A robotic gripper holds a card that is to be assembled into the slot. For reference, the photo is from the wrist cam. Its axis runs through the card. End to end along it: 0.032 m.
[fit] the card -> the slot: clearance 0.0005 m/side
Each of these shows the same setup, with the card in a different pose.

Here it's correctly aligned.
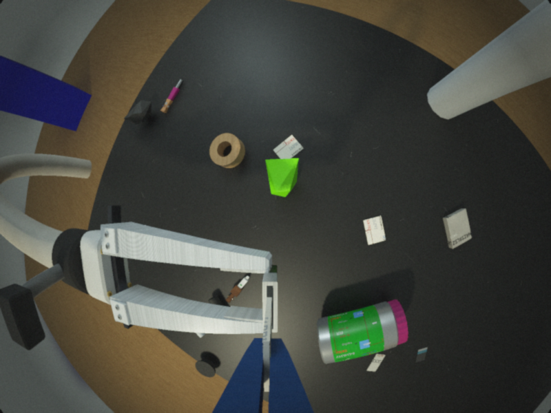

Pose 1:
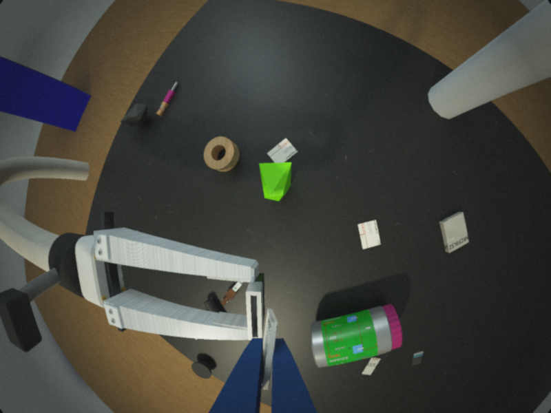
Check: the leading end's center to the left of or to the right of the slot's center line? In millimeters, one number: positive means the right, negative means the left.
6.7
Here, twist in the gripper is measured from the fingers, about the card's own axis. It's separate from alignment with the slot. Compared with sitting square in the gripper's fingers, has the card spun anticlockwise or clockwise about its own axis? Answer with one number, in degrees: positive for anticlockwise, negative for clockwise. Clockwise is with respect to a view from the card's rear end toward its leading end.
-6.9
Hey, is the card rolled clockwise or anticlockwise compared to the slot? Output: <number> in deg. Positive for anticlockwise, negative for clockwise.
-7.6

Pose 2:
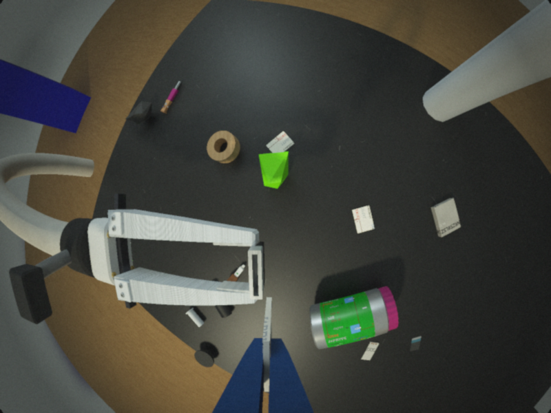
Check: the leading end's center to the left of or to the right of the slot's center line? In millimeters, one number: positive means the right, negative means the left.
10.2
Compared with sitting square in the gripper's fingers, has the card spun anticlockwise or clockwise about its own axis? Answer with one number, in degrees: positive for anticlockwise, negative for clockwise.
0.0
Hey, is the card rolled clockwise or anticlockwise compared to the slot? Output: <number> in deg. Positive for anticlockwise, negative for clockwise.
-0.7

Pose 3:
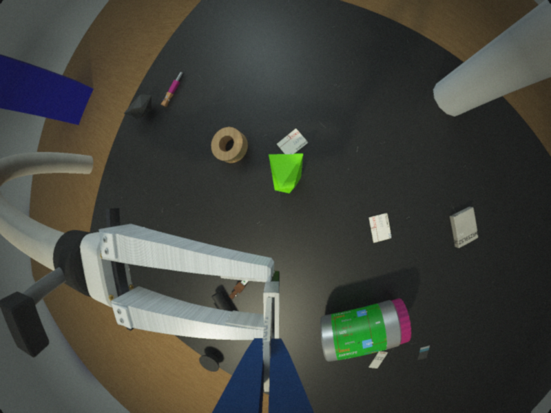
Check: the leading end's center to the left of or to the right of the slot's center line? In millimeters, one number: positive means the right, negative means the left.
-0.9
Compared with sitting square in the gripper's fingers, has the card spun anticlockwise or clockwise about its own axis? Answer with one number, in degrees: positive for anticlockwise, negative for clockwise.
-0.1
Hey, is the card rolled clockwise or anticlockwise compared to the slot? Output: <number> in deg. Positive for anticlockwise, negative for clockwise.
-0.1

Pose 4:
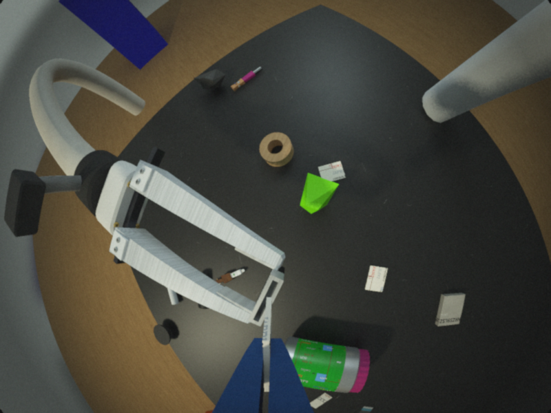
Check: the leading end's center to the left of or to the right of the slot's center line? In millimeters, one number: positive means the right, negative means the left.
4.1
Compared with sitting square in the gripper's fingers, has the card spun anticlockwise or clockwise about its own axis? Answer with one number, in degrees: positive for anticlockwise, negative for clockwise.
0.0
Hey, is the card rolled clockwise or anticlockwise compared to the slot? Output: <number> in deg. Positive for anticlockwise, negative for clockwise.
24.4

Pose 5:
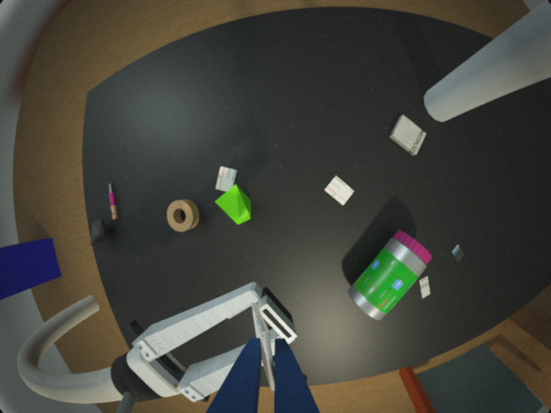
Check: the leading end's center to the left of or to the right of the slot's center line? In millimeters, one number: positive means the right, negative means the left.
-10.2
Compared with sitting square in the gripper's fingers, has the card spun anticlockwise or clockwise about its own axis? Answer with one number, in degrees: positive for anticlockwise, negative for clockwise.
6.6
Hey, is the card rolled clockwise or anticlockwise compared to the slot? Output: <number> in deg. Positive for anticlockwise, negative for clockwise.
-32.1

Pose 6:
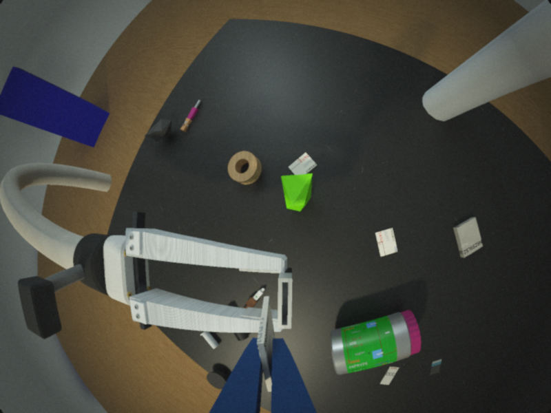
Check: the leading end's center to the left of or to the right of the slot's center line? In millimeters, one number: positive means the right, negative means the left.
-5.8
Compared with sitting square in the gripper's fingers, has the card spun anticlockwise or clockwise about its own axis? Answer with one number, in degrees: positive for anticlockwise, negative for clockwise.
6.7
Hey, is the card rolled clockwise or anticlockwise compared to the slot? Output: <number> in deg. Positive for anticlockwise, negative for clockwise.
6.5
